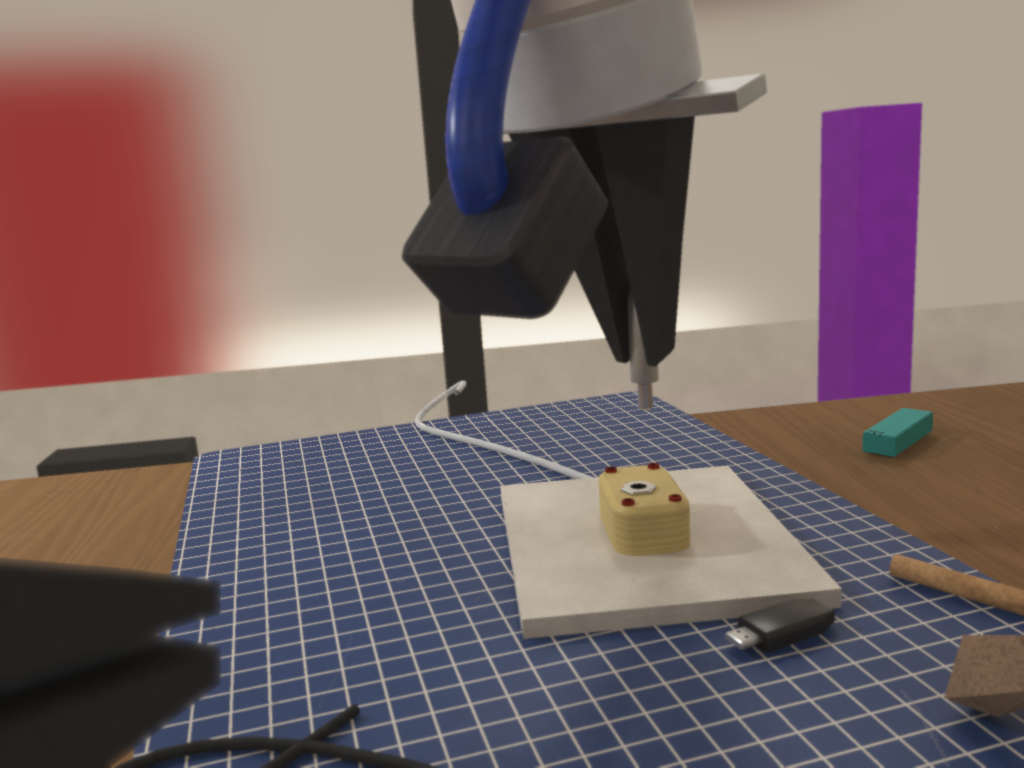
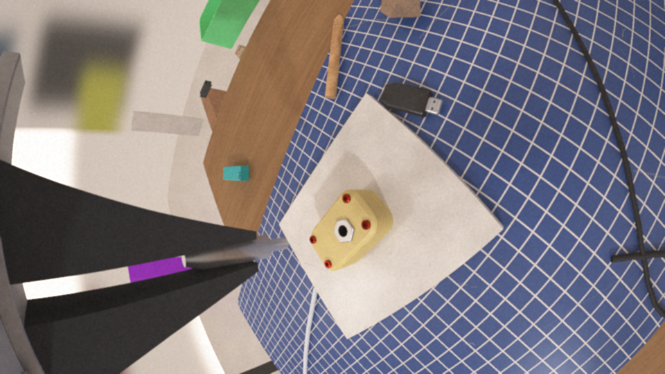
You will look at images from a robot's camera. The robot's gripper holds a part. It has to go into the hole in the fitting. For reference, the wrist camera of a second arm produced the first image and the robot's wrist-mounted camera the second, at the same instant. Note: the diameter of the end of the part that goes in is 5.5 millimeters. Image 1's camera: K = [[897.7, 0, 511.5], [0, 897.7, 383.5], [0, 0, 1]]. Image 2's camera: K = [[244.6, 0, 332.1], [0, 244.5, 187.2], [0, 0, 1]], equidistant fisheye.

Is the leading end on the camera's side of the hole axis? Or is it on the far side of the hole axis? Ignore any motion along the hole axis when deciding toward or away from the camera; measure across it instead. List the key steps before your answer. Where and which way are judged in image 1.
Image 1: leading end at [645, 408], hole at [638, 486]
Image 2: leading end at [286, 242], hole at [342, 231]
Let g be the gap along the axis, d the offset away from image 1's camera, and s the offset to the right in image 1
s ≈ 3.6 mm
In image 1 it looks 28.5 mm out along the axis: 0.93 g + 0.36 d = 28.5
In image 2 it looks 26.8 mm out along the axis: 0.66 g + 0.71 d + 0.23 s = 26.8
Solving: g = 25.8 mm, d = 12.6 mm
=> Far side
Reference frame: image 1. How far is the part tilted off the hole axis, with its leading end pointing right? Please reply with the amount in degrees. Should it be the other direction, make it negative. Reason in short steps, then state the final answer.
Leading end at [645, 408]
20 mm back along its center line: [643, 356]
If it were straight, that would be at [643, 356]
The difference has a component of 0.0 px left
At about 2.76 px/mm, that's 0.0 / 2.76 = 0.0 mm
Its rear end leans asin(0.0 / 20) = 0° that way
=> 0
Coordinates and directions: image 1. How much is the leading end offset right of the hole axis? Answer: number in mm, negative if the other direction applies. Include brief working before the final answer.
Leading end at [645, 408], hole at [638, 486]
Gap along the axis ≈ 25.8 mm
Pushed straight in, it lands at [647, 474]
Its miss has a component of 9.7 px right
Scale that way ≈ 2.71 px/mm
Offset = 9.7 / 2.71 = 3.6 mm
=> 3.6
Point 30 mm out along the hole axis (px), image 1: [635, 407]
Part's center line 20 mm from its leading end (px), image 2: [247, 249]
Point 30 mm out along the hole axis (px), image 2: [295, 240]
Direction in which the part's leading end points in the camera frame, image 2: [0.68, 0.00, 0.73]
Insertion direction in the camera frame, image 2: [0.68, 0.00, 0.73]
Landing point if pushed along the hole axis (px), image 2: [325, 235]
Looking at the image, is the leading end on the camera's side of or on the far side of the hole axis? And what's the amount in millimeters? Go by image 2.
13.0 mm to the far side
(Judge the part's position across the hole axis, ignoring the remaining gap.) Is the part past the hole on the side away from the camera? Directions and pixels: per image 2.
Yes
